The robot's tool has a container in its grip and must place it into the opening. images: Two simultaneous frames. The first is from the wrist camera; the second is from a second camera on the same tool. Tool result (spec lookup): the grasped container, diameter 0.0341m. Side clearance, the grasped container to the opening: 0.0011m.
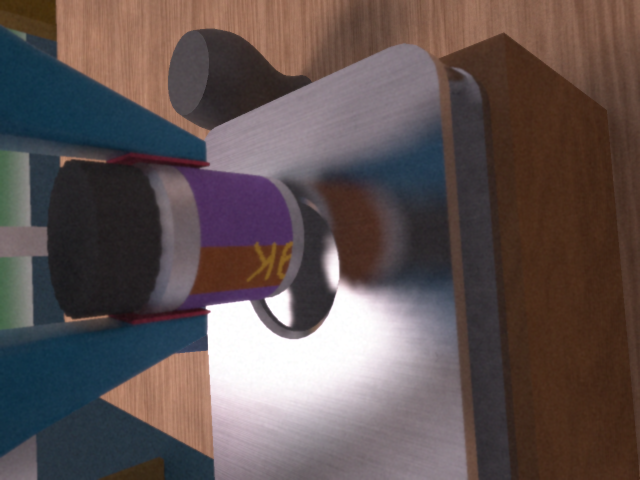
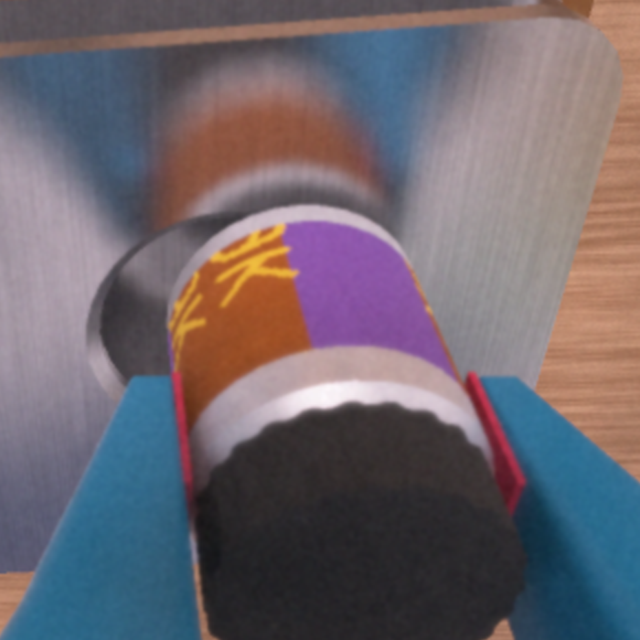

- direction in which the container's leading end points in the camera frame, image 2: [0.00, -0.67, 0.74]
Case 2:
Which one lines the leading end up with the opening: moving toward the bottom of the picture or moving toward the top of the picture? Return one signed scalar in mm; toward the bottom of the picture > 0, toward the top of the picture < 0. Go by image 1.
8.3
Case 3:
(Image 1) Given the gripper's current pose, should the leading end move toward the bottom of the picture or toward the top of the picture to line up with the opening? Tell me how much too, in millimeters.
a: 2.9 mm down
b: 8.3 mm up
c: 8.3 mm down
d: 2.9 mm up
c
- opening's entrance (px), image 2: (225, 335)
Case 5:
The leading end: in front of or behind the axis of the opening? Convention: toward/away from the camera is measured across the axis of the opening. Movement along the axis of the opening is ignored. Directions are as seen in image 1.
behind
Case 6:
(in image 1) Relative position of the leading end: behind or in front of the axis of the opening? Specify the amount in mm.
5.5 mm behind
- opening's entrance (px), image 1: (285, 266)
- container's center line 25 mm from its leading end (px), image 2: (318, 425)
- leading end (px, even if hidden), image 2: (287, 307)
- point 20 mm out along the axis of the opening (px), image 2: (240, 427)
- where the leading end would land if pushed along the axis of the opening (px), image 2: (286, 302)
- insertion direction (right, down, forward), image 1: [0.71, -0.01, 0.71]
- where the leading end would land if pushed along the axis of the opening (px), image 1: (271, 237)
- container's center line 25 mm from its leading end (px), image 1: (187, 238)
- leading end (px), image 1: (268, 237)
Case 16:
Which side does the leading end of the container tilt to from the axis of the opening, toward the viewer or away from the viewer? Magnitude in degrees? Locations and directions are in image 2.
0°
